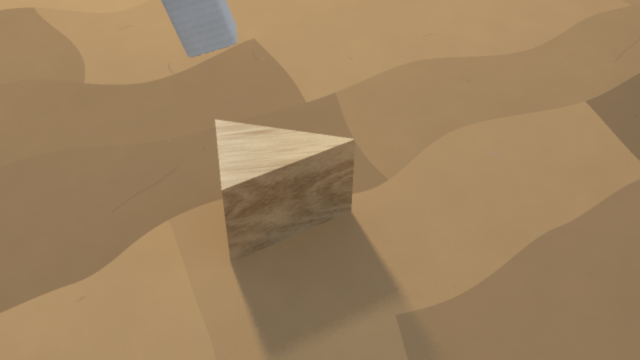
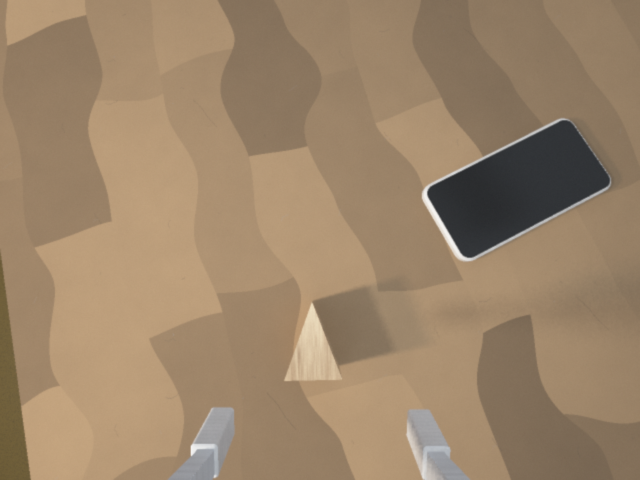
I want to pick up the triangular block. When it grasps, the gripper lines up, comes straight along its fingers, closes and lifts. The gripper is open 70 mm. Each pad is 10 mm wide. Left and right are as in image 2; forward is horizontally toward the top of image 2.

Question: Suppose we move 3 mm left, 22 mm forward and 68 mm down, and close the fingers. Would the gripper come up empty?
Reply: Yes
